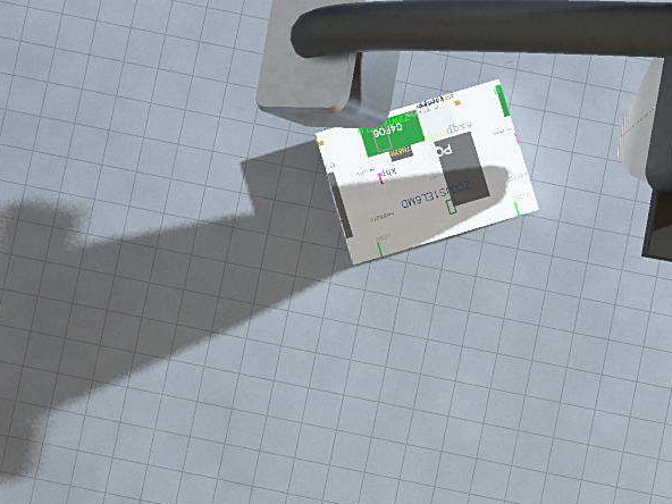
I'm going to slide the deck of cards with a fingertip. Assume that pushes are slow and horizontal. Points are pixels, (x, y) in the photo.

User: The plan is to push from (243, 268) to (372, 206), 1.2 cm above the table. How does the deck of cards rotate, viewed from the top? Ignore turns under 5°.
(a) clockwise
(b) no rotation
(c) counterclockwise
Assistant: b
